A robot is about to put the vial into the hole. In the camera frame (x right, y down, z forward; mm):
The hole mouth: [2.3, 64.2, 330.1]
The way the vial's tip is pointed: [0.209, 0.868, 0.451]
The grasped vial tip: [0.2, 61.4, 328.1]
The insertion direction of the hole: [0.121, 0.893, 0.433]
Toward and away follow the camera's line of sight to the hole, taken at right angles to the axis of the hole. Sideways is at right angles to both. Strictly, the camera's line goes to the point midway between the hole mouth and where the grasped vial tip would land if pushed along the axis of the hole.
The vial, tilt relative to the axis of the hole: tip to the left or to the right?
Right

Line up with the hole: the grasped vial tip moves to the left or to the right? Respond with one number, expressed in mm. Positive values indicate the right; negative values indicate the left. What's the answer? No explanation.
+1.7

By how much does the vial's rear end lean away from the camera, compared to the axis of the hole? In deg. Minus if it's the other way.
-1.2
